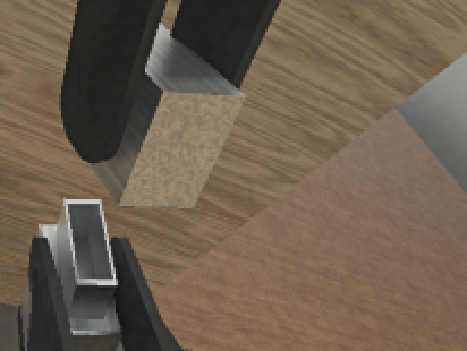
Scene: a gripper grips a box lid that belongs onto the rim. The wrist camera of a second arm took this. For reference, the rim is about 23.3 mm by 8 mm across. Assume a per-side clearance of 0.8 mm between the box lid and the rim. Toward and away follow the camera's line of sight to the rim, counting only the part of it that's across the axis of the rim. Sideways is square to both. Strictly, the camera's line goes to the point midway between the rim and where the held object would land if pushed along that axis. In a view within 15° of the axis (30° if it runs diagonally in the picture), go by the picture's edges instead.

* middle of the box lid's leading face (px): [120, 161]
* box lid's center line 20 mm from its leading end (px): [160, 56]
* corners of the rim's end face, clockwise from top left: [64, 198], [100, 199], [117, 285], [76, 284]
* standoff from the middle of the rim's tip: 0.0257 m
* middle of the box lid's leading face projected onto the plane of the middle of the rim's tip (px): [91, 251]
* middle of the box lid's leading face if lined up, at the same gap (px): [117, 149]
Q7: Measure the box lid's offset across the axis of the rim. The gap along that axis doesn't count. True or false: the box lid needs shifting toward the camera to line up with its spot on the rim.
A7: False
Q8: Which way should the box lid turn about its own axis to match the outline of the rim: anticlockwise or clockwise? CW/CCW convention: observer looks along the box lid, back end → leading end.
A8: clockwise
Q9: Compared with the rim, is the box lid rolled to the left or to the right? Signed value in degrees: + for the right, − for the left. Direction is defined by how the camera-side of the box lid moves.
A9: 10
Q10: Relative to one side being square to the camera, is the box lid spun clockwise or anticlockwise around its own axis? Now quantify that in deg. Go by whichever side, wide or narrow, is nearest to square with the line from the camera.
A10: anticlockwise, 33°
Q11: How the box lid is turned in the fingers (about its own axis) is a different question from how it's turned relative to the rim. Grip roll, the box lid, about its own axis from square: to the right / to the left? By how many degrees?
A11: left, 10°
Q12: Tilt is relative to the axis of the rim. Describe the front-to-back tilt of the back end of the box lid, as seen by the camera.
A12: Leaning away from the camera
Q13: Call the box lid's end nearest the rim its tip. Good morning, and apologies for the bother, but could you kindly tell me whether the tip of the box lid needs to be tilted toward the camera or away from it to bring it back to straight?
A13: Away
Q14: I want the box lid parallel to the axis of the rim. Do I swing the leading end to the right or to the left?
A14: right
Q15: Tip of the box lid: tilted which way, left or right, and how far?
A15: 3° to the left
